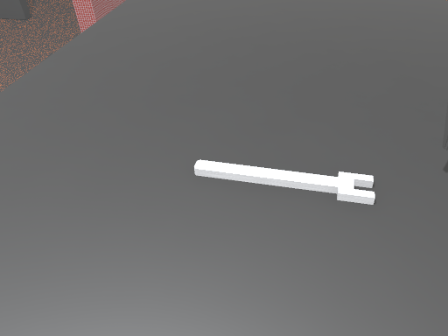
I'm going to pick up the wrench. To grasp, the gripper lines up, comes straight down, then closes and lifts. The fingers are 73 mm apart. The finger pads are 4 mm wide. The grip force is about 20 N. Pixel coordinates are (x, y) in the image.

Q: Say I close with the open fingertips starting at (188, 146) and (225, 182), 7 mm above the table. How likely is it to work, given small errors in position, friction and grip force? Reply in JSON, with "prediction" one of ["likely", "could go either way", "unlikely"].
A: {"prediction": "unlikely"}
